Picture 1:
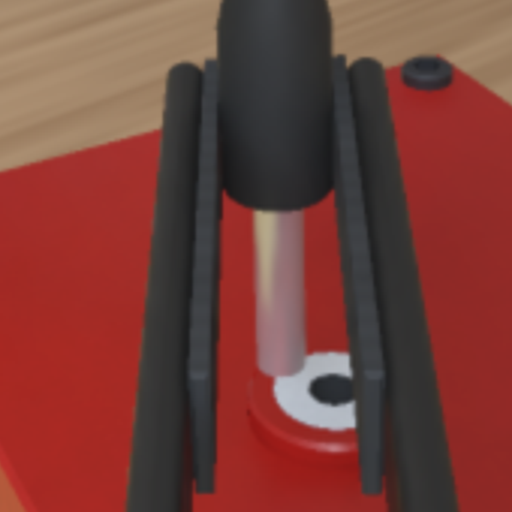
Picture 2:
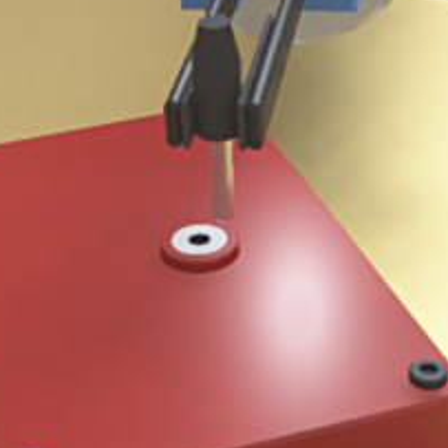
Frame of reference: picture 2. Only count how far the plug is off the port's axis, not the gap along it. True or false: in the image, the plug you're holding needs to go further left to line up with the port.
True
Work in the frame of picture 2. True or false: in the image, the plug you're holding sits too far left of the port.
False
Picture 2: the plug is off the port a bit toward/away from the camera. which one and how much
away, 1 mm
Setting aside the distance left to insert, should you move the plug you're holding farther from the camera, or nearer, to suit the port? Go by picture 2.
Nearer
